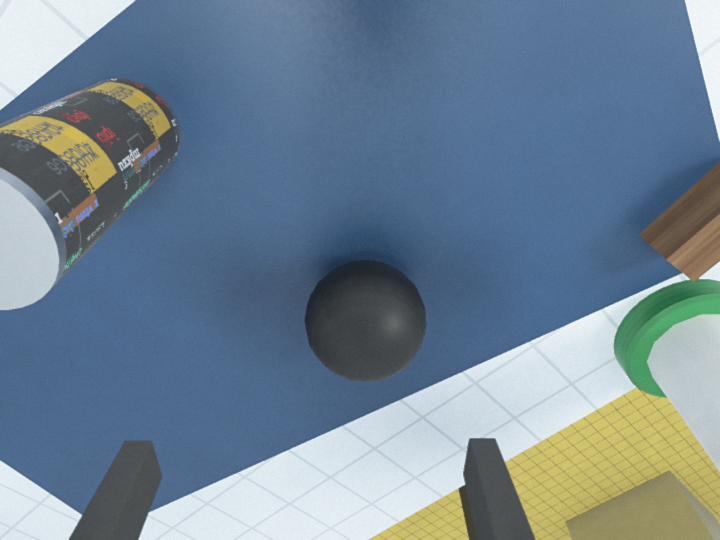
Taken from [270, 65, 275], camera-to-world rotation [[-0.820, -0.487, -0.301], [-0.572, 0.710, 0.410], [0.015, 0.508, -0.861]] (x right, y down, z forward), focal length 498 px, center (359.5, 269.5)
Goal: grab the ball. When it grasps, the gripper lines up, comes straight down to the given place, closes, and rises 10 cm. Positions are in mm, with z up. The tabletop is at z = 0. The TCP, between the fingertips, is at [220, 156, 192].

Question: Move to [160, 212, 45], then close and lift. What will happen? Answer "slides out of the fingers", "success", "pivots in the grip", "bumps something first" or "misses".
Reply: success

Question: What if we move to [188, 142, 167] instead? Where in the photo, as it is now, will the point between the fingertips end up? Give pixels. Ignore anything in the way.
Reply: [432, 402]

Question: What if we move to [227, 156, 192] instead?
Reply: [287, 447]

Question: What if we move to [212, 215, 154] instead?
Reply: [251, 468]

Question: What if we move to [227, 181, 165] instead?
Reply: [257, 421]

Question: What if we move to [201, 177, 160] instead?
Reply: [333, 435]

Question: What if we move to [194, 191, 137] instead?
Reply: [330, 414]

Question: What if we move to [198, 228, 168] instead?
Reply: [263, 534]

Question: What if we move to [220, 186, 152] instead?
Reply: [272, 408]
